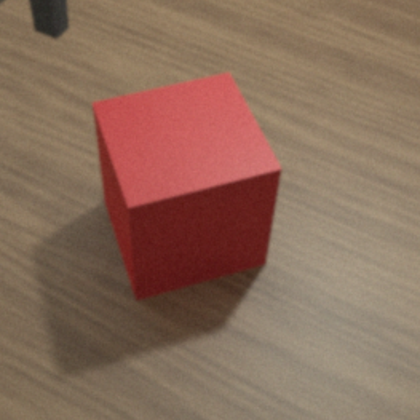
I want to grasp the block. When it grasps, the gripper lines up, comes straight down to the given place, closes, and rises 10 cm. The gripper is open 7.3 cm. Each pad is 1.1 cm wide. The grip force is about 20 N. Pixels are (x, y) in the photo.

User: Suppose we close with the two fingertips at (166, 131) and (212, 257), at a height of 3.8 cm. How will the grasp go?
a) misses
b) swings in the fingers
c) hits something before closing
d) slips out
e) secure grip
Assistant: e
